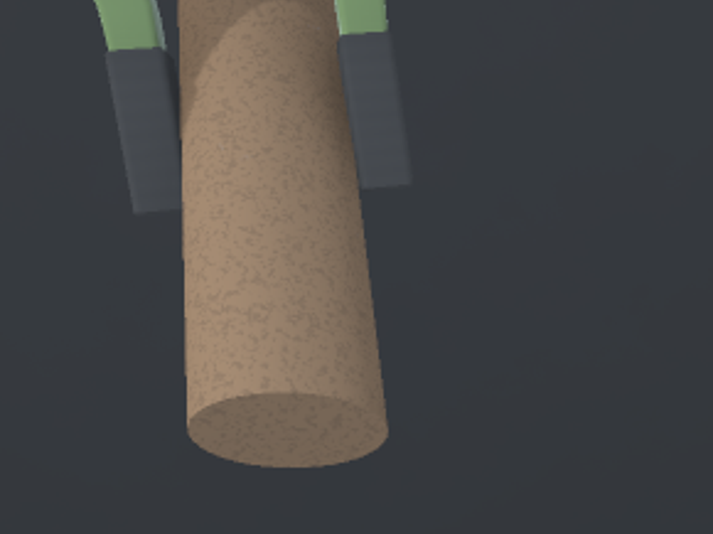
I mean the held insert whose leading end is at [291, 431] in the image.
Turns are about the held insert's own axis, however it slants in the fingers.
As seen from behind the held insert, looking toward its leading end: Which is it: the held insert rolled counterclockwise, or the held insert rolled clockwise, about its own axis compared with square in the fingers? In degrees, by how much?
counterclockwise, 27 degrees
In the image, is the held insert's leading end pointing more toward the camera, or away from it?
toward
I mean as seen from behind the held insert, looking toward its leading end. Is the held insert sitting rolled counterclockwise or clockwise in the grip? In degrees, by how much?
counterclockwise, 27 degrees
